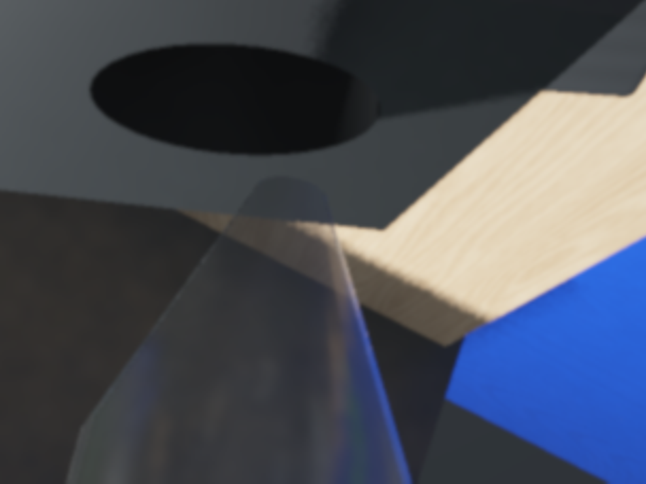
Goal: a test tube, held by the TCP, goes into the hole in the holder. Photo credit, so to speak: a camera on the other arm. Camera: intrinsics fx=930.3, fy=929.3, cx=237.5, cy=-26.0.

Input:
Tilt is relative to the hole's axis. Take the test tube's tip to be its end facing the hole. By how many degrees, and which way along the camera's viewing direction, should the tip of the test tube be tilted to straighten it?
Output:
9° toward the camera
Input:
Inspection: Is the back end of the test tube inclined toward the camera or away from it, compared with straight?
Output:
The back end is inclined 9° toward the camera.
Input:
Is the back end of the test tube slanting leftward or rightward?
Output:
It slants leftward.
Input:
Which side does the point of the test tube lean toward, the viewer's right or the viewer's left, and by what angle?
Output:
The viewer's right, 7°
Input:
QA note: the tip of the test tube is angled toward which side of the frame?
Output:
Right
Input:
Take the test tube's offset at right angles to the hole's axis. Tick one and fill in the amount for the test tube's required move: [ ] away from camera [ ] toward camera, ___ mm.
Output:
Toward camera, 3 mm
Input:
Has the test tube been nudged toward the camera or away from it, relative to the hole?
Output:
Away from it
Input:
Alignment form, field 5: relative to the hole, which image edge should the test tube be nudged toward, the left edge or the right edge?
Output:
Left edge
